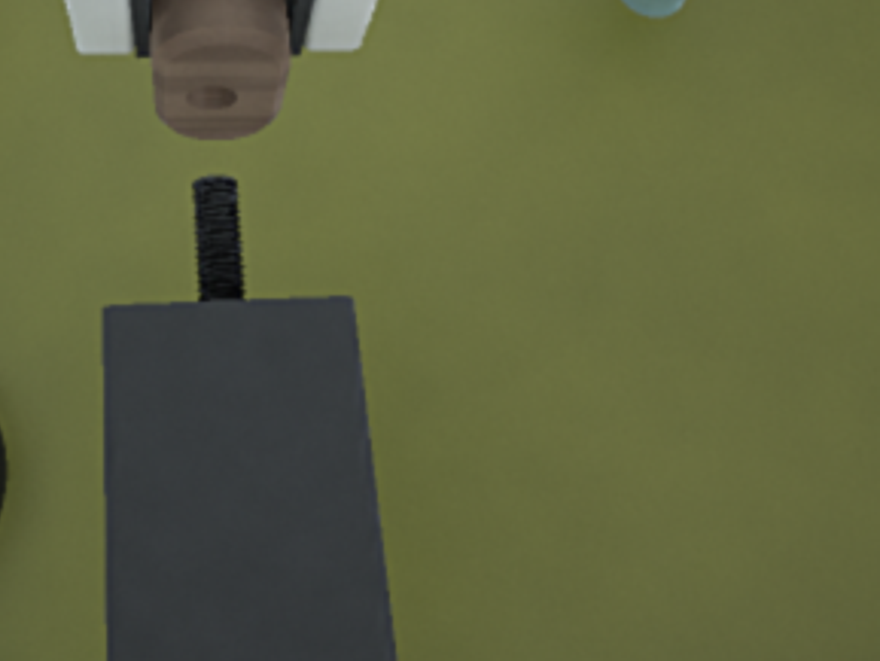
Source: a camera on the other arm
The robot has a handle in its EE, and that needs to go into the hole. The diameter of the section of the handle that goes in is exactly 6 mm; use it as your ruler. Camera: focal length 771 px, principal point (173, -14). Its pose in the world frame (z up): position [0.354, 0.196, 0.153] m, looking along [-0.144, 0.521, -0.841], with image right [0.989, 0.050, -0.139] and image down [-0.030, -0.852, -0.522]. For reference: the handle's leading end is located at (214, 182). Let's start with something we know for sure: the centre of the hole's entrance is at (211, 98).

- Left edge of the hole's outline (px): (185, 99)
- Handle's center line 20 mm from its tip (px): (225, 354)
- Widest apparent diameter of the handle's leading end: 45 px
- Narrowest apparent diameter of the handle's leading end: 15 px
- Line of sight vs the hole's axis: 63°
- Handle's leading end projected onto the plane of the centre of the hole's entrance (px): (211, 109)

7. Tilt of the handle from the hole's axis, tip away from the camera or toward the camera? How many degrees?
3° toward

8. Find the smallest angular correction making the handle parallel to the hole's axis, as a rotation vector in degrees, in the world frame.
[-3, 0, -1]

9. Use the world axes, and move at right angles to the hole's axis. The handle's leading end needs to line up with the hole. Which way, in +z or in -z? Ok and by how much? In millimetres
3.1 mm +z

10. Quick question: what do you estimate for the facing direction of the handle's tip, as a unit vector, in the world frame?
[-0.09, 1.00, -0.01]

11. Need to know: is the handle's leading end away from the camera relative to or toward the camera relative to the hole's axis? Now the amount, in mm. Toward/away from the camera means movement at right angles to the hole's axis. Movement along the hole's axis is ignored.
3.1 mm away

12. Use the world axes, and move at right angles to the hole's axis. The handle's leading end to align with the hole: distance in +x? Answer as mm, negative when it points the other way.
0.3
